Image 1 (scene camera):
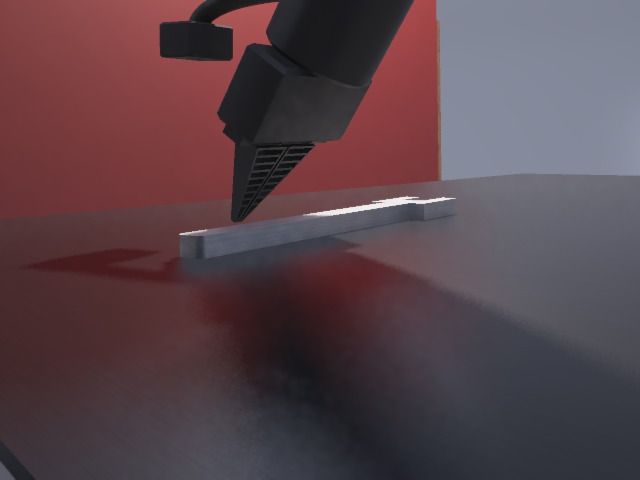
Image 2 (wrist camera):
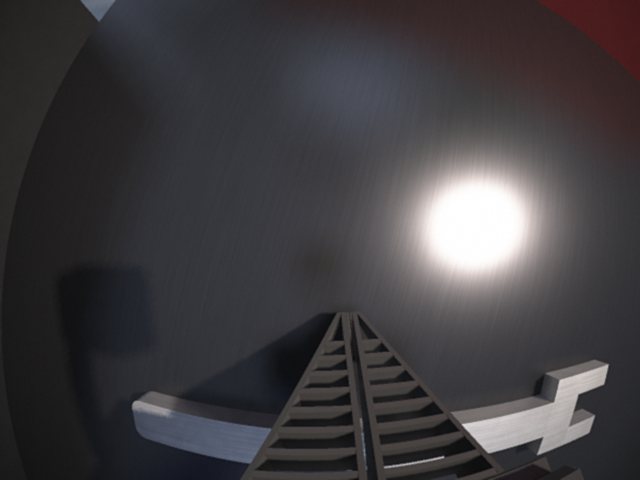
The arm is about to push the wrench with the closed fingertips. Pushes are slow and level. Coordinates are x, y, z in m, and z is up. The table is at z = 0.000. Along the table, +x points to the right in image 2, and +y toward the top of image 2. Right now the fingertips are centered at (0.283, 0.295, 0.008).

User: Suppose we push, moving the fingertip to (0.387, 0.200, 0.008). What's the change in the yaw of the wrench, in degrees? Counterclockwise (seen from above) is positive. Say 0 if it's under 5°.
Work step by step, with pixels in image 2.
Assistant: The push goes from (348, 315) to (525, 459).
In image 2, it goes mostly right.
The center of mass is at (435, 439).
The push's line passes above the center of mass.
Pushing right, above the center of mass, turns it clockwise.
Answer: -14
